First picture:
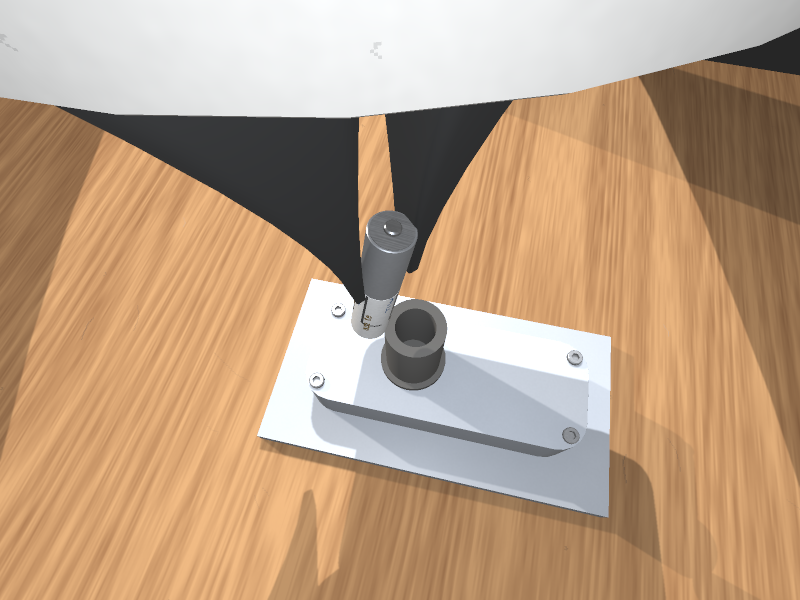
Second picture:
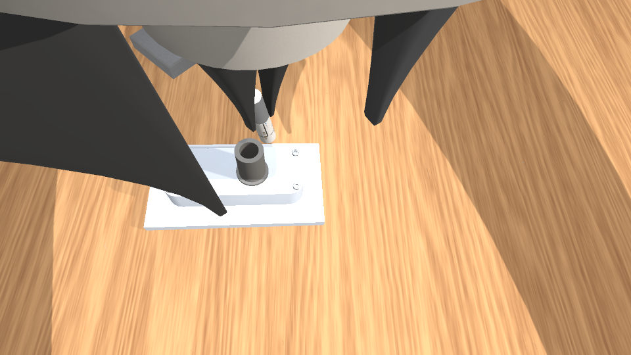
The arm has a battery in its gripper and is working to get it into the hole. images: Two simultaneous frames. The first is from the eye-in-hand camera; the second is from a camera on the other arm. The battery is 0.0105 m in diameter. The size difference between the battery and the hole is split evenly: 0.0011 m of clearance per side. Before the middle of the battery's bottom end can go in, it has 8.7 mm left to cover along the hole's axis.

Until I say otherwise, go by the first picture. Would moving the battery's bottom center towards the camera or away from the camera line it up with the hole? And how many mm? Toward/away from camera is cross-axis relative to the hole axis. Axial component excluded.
away, 1.6 mm

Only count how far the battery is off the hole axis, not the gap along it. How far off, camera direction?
1.6 mm too close to the camera.

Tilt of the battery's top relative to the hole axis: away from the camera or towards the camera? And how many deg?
away, 1.3°

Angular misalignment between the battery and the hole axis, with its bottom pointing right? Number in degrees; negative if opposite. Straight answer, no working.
-9.5

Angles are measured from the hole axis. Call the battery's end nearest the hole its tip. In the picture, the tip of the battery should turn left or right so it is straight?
right
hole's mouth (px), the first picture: (415, 327)
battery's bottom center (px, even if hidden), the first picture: (369, 322)
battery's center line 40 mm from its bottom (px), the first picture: (389, 241)
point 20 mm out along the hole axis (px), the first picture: (418, 298)
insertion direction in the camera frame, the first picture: [0.00, 0.44, 0.90]
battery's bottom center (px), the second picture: (267, 136)
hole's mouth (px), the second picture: (249, 150)
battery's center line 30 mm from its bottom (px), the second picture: (257, 110)
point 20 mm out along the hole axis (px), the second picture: (246, 133)
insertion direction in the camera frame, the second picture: [-0.07, 0.46, 0.89]
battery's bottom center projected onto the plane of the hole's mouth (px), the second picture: (268, 143)
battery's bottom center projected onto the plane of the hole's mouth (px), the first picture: (371, 333)
